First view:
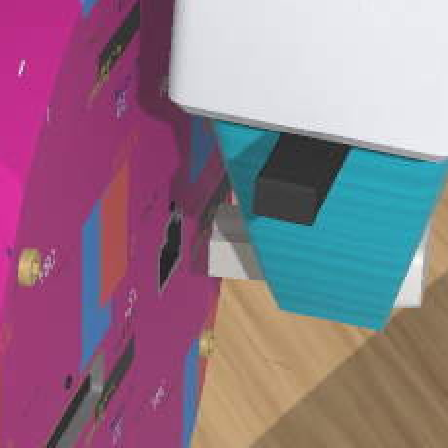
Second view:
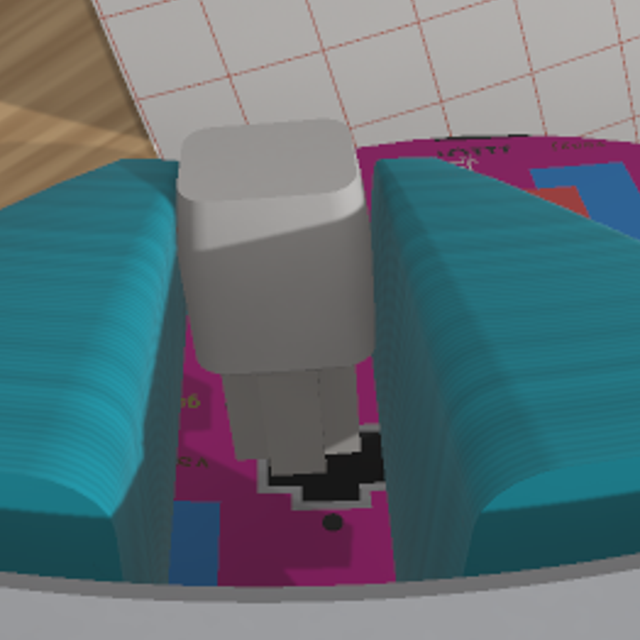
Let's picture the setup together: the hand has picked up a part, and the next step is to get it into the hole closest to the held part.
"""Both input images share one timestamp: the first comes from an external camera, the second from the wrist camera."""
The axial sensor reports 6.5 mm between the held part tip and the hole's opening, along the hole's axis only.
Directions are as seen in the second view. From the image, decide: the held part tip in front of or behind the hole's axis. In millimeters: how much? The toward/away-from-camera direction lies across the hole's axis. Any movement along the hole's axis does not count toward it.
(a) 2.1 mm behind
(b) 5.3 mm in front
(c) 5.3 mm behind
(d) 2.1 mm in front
d
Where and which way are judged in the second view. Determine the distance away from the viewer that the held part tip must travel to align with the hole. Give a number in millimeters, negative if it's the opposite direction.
2.1
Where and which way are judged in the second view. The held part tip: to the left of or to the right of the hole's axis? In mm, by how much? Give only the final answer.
3.2 mm left
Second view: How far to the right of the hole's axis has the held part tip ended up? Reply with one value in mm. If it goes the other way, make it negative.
-3.2
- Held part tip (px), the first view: [215, 239]
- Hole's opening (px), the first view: [170, 252]
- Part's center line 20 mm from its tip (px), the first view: [338, 253]
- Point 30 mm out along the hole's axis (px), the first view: [352, 283]
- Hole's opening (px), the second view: [328, 458]
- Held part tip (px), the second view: [297, 433]
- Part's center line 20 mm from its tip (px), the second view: [280, 288]
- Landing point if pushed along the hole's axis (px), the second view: [296, 472]
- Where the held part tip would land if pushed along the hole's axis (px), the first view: [176, 233]
